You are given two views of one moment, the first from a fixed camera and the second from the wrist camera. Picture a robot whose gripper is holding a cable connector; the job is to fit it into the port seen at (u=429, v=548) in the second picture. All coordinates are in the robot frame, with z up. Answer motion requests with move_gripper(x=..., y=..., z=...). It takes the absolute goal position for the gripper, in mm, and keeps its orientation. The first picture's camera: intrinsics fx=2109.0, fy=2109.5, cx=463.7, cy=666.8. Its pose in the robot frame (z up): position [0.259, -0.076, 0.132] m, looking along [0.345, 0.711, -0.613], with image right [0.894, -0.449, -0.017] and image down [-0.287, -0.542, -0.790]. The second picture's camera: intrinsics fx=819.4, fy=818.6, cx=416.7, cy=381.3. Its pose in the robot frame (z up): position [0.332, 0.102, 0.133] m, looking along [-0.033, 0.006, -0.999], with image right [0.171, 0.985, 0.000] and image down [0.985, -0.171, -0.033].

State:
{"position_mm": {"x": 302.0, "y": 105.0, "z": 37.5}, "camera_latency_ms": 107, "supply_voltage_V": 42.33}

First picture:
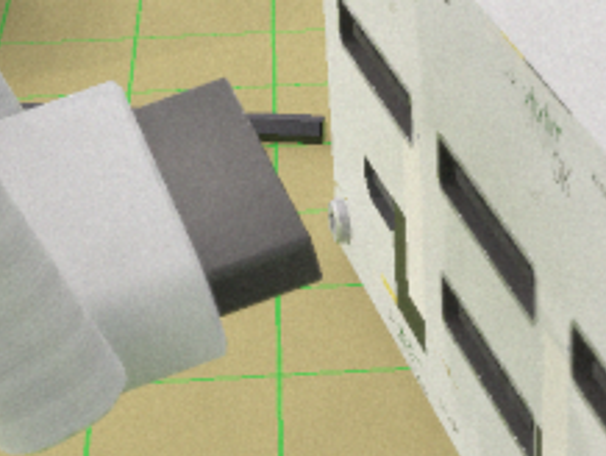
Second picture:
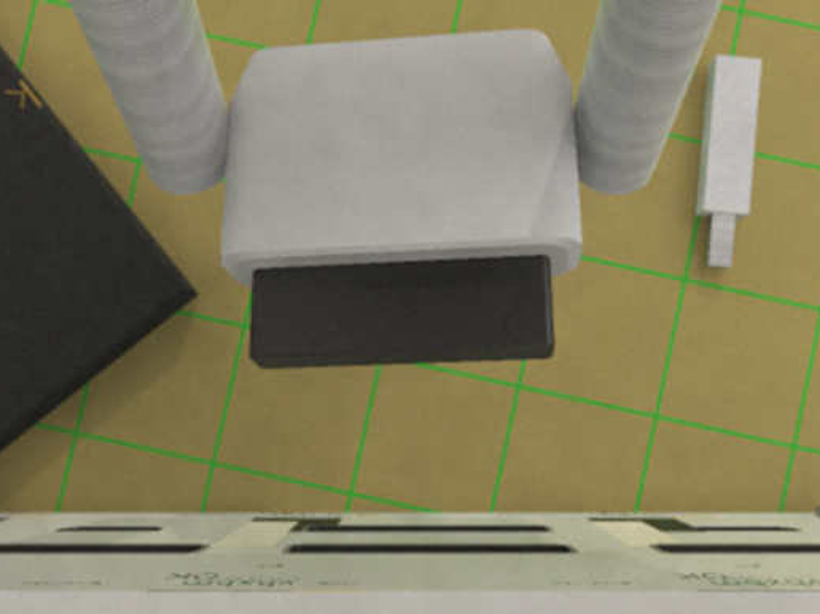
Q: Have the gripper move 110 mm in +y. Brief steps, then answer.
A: Now at {"x": 302.0, "y": 105.0, "z": 37.5}
Move by {"x": 0.0, "y": 110.0, "z": 0.0}
x: 302.0 + 0.0 = 302.0
y: 105.0 + 110.0 = 215.0
z: 37.5 + 0.0 = 37.5
Final answer: move_gripper(x=302.0, y=215.0, z=37.5)
